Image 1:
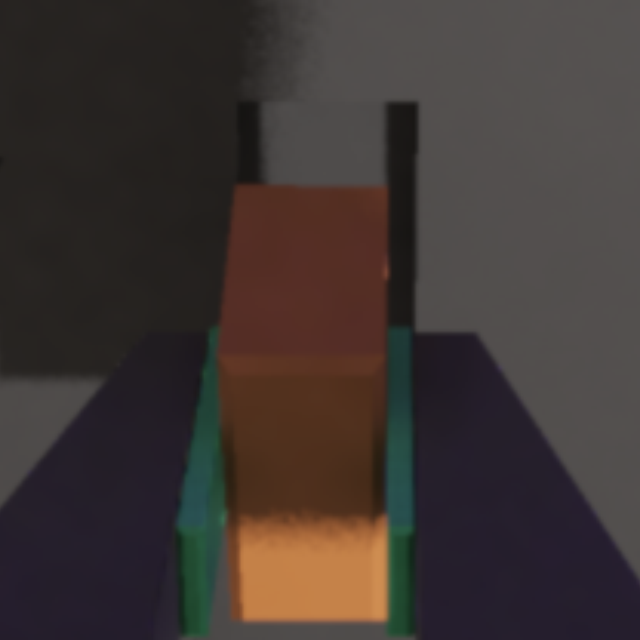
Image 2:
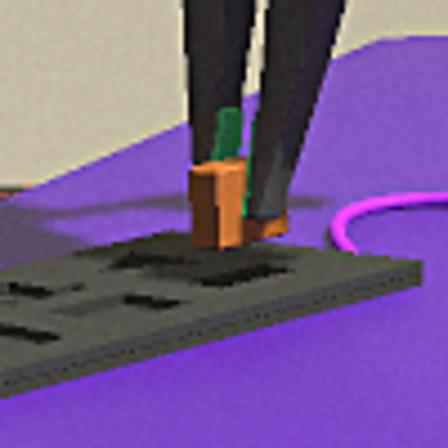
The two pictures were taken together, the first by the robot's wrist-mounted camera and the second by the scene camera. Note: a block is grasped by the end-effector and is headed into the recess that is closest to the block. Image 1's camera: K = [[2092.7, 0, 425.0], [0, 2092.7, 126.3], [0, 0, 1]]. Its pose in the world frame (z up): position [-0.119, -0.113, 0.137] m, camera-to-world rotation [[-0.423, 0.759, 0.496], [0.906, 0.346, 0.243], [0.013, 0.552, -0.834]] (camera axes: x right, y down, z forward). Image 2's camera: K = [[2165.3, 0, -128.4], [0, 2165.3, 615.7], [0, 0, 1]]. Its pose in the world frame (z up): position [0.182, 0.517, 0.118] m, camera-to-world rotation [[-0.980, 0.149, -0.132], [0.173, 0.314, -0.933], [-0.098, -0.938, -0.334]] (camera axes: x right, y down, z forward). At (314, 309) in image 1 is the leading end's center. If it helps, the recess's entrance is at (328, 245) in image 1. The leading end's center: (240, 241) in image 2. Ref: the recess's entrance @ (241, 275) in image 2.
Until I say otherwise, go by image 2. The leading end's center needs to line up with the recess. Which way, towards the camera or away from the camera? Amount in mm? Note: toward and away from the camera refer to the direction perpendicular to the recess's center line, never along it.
Towards, 1 mm

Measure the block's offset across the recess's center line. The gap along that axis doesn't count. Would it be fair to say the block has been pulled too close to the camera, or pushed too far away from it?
pushed
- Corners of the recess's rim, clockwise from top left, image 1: (232, 100), (418, 101), (414, 377), (245, 377)
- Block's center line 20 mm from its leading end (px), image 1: (306, 477)
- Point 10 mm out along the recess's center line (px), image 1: (324, 318)
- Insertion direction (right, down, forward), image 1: [-0.01, -0.55, 0.83]
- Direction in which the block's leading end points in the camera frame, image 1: [-0.01, -0.55, 0.83]
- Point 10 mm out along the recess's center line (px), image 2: (240, 241)
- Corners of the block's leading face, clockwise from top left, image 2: (196, 247), (259, 232), (283, 235), (220, 250)
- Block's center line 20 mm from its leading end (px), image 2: (237, 170)
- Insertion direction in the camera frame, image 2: [0.10, 0.94, 0.33]
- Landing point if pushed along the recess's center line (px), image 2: (241, 275)
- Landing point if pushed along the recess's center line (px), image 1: (318, 238)

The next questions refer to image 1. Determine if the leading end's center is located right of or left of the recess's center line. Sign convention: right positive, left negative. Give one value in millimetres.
-1

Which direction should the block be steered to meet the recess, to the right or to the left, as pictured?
It should be steered to the right.
